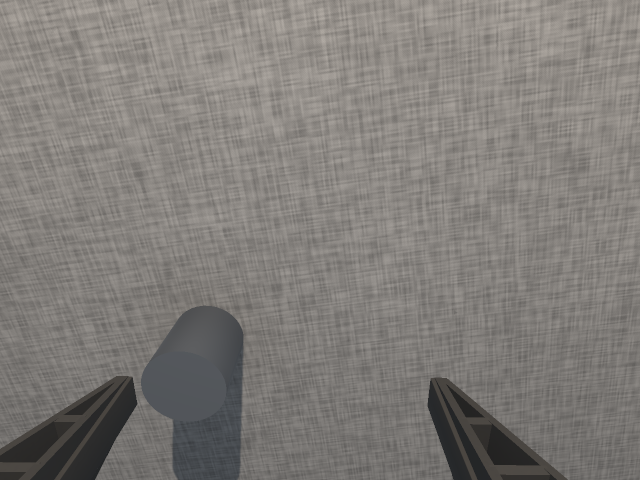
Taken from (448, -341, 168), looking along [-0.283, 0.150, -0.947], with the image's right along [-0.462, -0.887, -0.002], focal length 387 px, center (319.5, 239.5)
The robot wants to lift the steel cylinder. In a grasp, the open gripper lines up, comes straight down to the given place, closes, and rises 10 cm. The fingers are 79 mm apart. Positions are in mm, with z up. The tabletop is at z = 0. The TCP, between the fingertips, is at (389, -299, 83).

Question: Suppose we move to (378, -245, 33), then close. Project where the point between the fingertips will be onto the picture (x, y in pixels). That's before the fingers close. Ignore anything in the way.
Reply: (193, 377)

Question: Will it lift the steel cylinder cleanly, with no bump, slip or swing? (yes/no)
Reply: yes

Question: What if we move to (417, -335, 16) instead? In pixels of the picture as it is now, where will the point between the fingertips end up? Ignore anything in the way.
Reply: (341, 188)
